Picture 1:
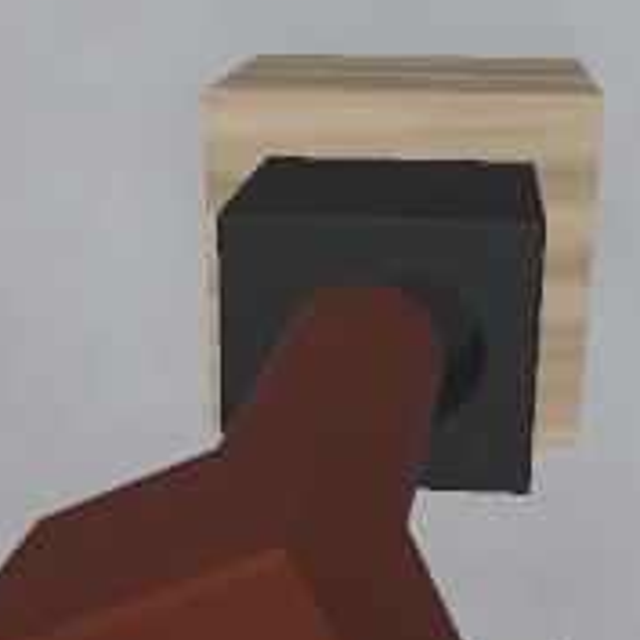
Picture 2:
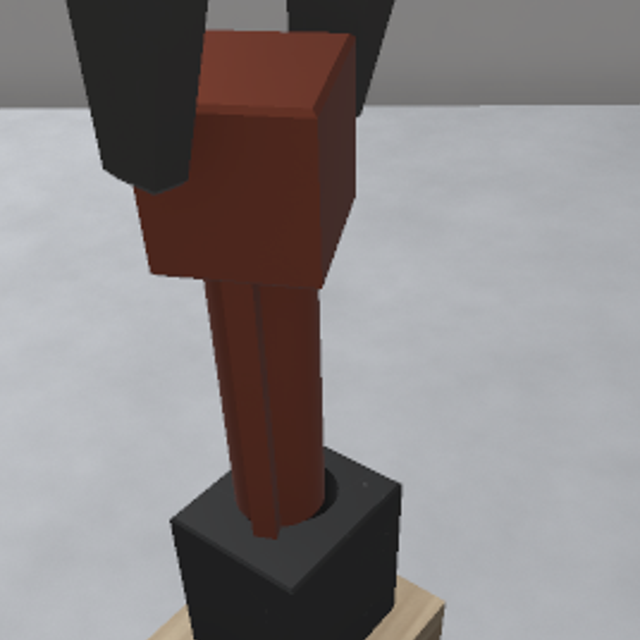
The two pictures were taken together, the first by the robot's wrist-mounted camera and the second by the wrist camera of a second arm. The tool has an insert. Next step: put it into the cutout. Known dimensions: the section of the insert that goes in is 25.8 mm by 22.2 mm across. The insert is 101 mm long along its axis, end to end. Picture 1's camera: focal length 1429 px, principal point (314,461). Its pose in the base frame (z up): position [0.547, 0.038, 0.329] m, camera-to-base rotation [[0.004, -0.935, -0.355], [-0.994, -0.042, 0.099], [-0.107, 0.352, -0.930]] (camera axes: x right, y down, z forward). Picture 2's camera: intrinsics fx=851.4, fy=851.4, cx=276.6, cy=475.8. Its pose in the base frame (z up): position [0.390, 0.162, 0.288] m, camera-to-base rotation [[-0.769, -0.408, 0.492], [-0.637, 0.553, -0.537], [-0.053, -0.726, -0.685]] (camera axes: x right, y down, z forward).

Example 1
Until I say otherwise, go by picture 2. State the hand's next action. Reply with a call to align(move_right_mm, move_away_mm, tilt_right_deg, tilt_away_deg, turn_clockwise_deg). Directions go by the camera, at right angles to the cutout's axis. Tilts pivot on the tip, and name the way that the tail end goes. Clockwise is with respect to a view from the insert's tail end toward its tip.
align(3.5, 4.4, 1, 3, 26)
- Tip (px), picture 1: (361,361)
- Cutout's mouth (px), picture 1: (404,352)
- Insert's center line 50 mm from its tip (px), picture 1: (301,511)
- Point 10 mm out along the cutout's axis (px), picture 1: (400,374)
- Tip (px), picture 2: (280,492)
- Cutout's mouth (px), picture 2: (293,489)
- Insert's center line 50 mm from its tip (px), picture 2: (265,326)
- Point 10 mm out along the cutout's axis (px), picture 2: (292,460)
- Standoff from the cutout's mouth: 3.6 mm
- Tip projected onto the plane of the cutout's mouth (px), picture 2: (280,502)
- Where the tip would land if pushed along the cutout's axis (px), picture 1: (363,354)
